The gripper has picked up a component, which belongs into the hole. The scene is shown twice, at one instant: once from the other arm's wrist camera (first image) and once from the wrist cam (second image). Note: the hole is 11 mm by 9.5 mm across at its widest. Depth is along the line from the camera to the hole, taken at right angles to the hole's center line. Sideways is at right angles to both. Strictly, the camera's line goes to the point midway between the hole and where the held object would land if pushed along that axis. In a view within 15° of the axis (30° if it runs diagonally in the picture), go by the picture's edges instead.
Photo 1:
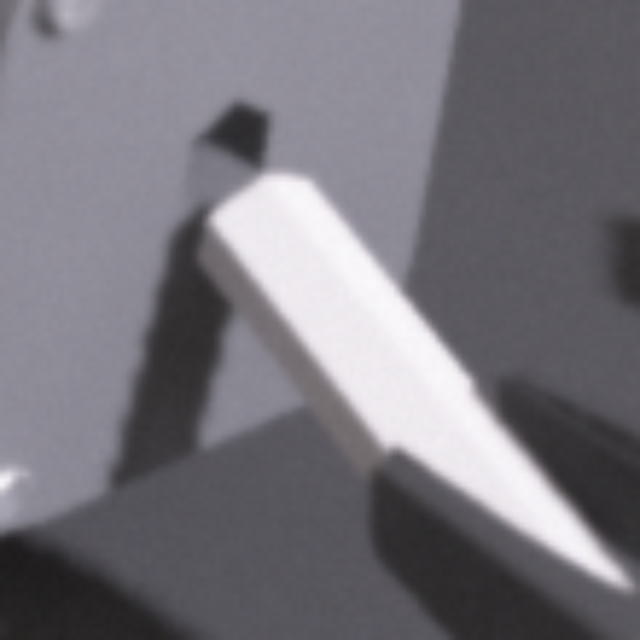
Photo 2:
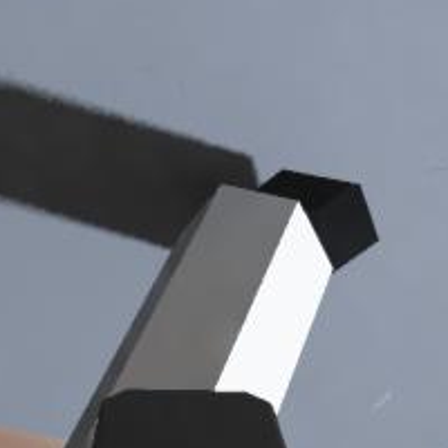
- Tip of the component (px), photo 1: (248, 214)
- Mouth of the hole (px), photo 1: (226, 159)
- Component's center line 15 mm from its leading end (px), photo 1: (362, 360)
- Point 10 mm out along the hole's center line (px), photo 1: (322, 218)
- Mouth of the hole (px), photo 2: (303, 225)
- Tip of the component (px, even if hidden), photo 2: (257, 246)
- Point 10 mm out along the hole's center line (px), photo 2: (311, 334)
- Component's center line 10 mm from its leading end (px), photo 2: (218, 331)
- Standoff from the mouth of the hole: 3 mm
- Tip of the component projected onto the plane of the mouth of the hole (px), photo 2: (256, 215)
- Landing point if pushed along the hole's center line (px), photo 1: (219, 196)
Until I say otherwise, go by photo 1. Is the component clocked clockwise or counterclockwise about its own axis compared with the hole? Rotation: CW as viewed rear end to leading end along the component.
Counterclockwise
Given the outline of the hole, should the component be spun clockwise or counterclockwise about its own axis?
Clockwise
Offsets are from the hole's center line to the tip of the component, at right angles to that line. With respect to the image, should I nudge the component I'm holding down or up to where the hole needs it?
up
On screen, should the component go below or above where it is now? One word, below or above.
above
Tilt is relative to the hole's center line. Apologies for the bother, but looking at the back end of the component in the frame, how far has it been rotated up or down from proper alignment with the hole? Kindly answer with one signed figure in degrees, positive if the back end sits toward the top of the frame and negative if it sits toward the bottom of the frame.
-19°
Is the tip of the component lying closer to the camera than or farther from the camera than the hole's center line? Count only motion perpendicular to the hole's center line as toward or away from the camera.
Farther
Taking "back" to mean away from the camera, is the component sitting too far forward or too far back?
too far back
